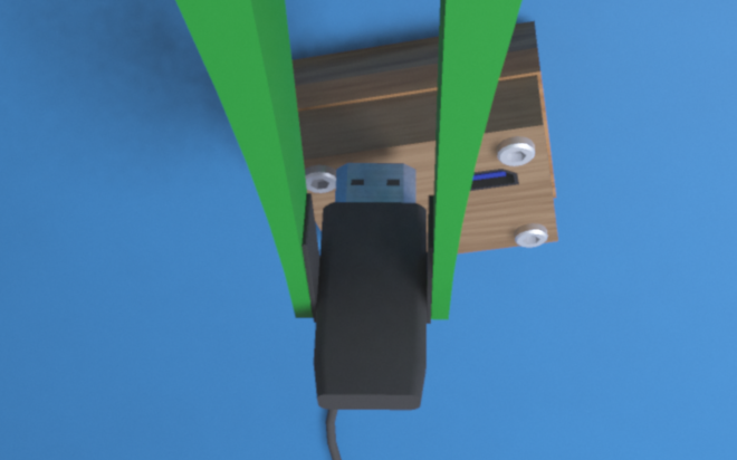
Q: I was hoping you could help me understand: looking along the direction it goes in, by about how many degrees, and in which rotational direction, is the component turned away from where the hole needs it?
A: 11° clockwise

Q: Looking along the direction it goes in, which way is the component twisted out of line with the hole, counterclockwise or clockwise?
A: It's twisted 11° clockwise out of line.

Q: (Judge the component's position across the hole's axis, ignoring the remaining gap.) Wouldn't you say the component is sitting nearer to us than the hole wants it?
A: Yes

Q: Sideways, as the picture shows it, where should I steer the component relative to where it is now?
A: Further right

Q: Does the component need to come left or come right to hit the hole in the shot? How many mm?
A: Right, 18 mm

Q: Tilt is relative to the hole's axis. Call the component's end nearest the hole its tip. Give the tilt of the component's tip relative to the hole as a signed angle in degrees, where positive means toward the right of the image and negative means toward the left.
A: +2°
